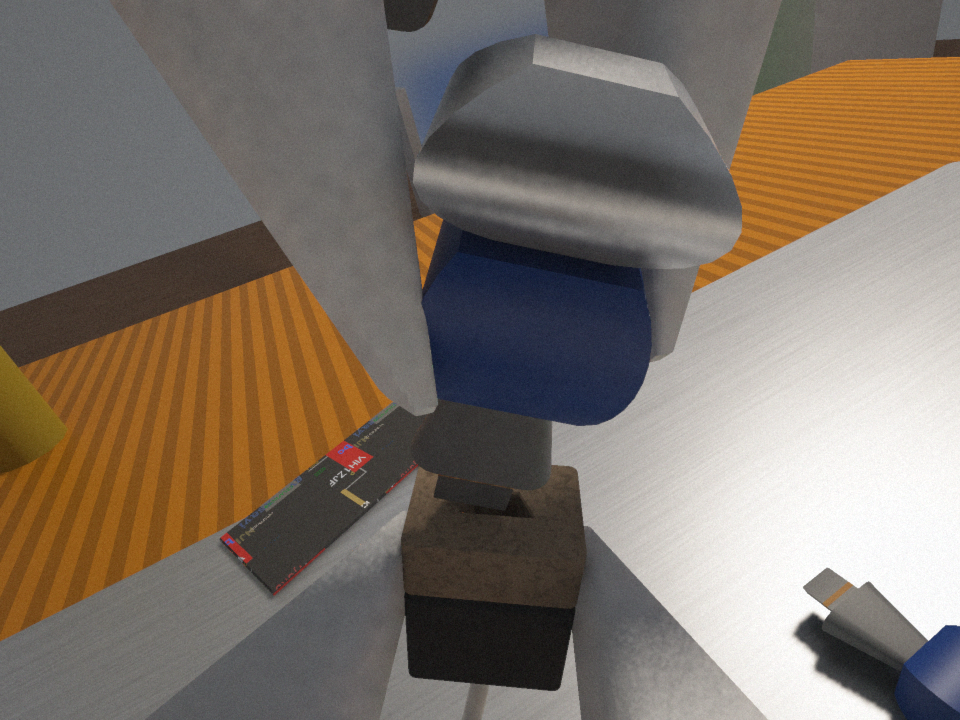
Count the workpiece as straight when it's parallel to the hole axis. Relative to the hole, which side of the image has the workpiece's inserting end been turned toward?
Left
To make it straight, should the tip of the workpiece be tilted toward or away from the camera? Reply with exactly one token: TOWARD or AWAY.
TOWARD
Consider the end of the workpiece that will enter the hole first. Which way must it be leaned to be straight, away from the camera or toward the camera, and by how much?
Toward the camera, 13°
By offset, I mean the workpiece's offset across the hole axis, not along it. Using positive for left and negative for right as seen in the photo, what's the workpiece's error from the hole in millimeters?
+3.4 mm
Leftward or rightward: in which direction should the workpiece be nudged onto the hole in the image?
Rightward
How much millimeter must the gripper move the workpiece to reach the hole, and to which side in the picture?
3.4 mm to the right
